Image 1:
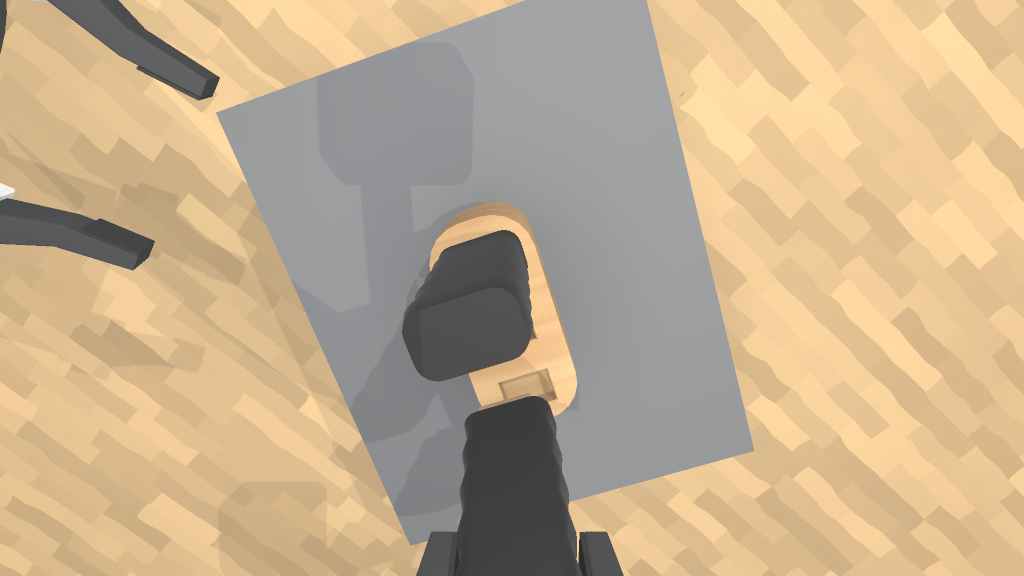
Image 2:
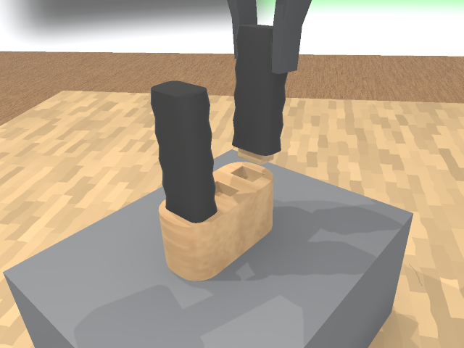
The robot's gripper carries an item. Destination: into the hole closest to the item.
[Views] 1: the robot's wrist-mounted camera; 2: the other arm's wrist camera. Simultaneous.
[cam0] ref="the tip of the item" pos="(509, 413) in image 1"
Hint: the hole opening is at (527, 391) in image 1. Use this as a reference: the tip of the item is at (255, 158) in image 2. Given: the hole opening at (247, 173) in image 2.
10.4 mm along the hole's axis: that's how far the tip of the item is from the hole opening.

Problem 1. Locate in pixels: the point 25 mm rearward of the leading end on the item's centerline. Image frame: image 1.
(513, 474)
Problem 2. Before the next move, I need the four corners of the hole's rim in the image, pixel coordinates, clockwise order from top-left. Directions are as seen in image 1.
(498, 383), (546, 369), (557, 399), (509, 413)
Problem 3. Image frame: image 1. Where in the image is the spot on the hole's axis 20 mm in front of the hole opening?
(529, 425)
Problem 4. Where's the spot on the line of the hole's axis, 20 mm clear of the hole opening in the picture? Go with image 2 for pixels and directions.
(246, 138)
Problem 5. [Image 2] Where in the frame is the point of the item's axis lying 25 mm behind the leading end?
(258, 110)
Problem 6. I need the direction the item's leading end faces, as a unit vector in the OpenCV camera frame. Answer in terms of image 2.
[-0.04, 0.91, 0.41]
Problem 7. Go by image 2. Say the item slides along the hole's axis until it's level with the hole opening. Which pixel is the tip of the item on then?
(255, 176)
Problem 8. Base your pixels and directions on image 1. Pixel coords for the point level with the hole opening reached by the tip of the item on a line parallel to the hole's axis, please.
(510, 396)
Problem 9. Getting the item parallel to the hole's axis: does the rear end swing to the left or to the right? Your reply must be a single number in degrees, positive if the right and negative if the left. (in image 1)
-2
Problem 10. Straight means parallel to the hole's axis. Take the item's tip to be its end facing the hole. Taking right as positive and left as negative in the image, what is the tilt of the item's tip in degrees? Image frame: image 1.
-2°
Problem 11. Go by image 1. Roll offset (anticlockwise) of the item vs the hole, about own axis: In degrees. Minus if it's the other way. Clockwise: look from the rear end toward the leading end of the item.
-1
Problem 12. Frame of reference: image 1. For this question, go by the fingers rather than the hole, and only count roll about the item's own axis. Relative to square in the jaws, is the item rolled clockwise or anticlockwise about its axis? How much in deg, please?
17° anticlockwise
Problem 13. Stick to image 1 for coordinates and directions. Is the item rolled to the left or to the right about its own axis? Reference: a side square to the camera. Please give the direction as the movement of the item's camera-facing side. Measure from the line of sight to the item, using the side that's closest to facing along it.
left
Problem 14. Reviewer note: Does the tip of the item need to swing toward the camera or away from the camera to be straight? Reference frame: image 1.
The tip needs to swing 6° away from the camera.
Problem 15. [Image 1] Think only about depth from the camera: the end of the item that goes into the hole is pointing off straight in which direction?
Toward the camera
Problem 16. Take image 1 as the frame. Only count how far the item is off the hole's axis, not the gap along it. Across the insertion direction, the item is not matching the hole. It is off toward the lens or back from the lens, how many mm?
Back from the lens, 1.5 mm.
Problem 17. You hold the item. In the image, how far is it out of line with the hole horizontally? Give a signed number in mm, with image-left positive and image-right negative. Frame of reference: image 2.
-4.2 mm
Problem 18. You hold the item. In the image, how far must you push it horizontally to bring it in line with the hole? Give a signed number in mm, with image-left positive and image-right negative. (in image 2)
+4.2 mm
